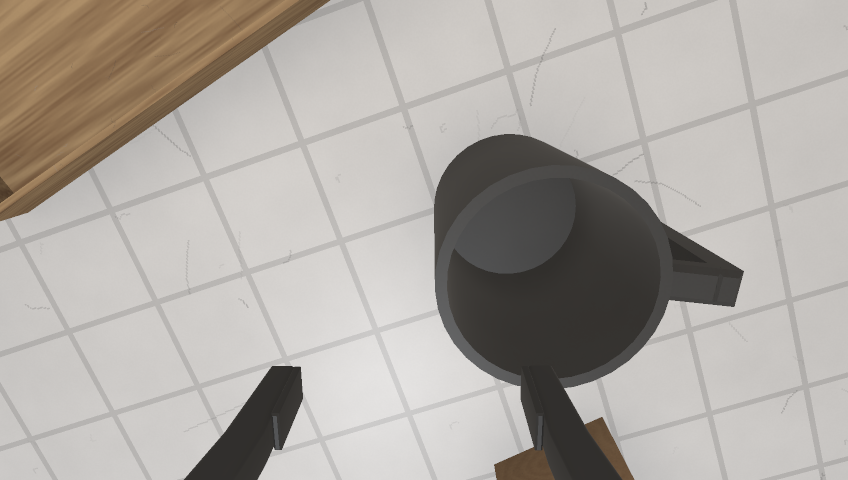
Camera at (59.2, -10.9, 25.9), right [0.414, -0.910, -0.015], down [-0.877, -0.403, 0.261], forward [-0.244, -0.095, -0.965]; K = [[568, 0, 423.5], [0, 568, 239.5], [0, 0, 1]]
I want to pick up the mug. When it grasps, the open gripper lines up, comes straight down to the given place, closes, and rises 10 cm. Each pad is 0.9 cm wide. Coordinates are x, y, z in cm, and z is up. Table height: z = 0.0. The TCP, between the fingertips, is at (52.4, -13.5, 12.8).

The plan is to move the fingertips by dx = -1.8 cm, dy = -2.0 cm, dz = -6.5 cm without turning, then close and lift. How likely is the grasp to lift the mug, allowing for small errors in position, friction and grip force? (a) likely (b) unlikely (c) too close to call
b

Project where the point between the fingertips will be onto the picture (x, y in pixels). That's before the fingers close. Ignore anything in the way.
(446, 355)

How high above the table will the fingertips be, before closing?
6.2 cm
